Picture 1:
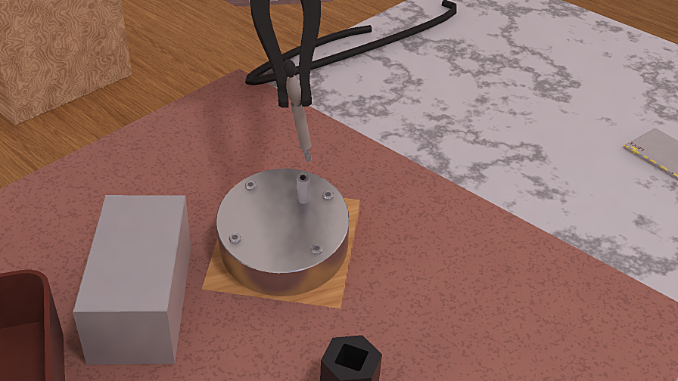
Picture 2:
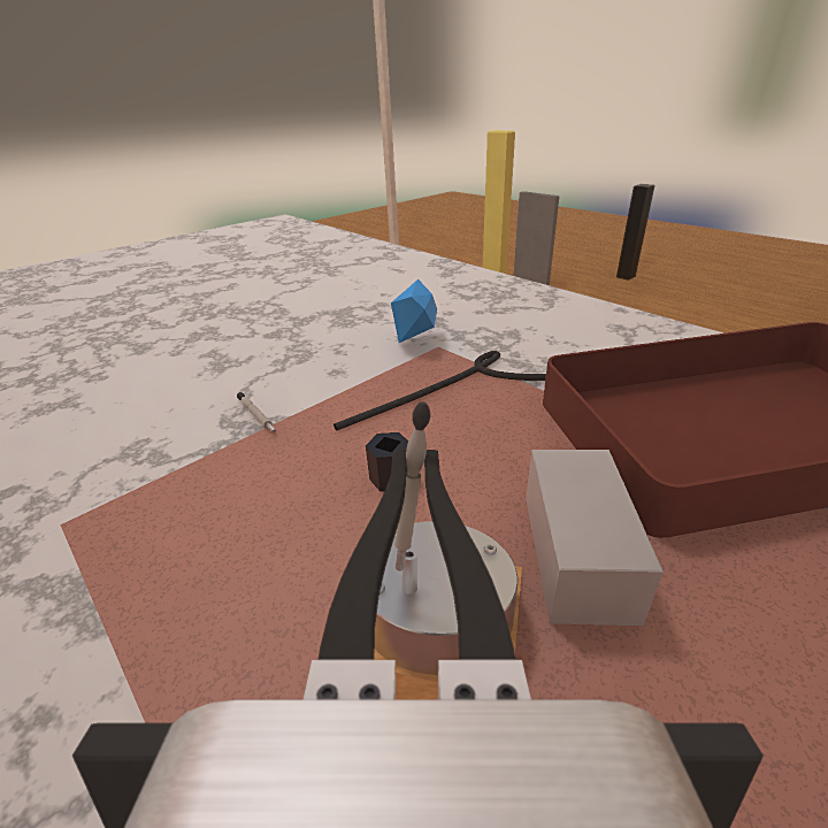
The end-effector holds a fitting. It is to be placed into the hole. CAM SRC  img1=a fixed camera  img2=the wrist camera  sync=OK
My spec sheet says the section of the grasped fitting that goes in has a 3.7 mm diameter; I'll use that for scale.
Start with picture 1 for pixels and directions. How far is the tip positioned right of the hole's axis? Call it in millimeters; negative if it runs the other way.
3.4
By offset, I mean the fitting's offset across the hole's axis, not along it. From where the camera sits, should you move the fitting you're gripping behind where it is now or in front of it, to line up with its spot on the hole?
In front
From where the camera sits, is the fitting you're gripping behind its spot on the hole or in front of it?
Behind
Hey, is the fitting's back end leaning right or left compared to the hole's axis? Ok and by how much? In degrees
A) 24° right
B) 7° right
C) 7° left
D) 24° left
C
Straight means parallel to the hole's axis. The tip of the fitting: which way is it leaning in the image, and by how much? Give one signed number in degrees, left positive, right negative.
-7°
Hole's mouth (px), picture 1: (303, 177)
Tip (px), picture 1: (308, 159)
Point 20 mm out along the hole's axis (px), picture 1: (302, 153)
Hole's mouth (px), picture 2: (409, 554)
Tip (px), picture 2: (399, 568)
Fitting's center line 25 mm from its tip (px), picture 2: (406, 518)
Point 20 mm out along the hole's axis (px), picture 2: (409, 516)
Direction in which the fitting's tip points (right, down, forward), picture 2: [-0.12, 0.91, 0.40]
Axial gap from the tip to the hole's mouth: 2.2 mm
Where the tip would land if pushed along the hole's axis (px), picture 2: (399, 572)
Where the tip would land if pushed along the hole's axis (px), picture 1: (308, 162)
